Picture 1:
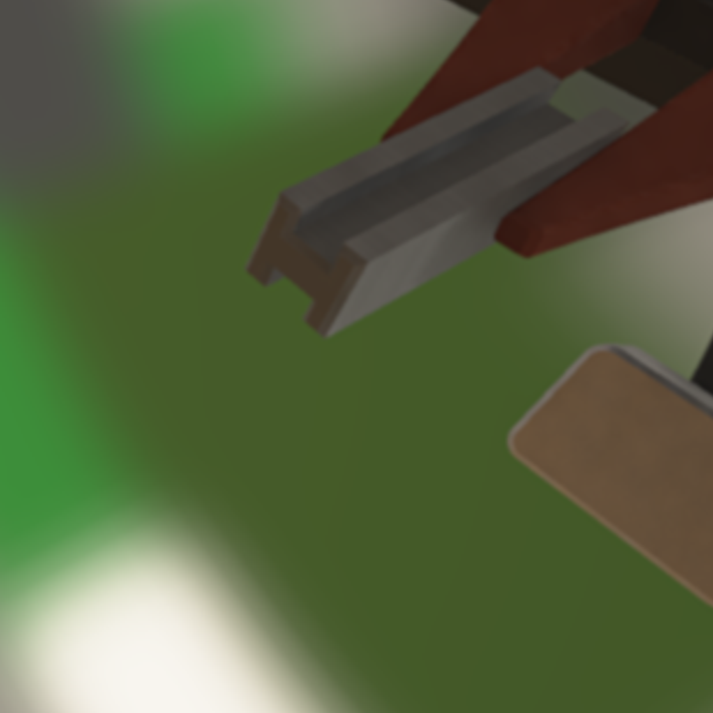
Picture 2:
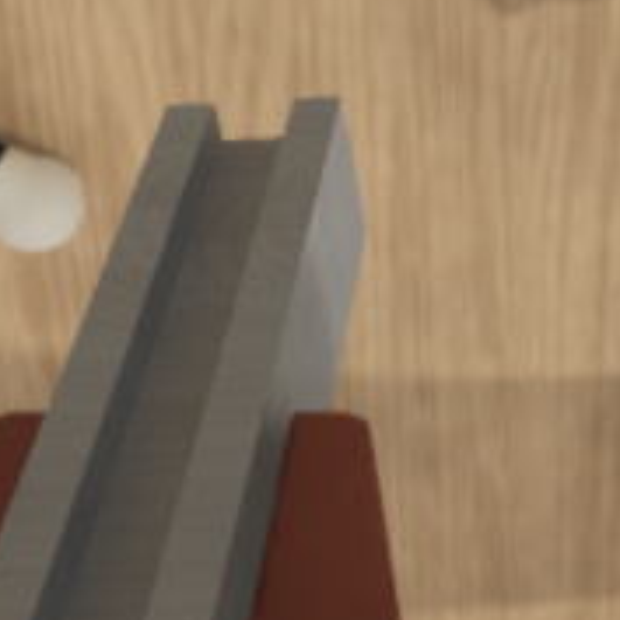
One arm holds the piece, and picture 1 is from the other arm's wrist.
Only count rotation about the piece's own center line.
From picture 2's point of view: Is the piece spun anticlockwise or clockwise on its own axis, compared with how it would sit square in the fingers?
anticlockwise

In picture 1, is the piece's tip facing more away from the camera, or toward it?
toward

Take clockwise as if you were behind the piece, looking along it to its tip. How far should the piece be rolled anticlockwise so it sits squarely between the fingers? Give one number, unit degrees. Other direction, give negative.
-3
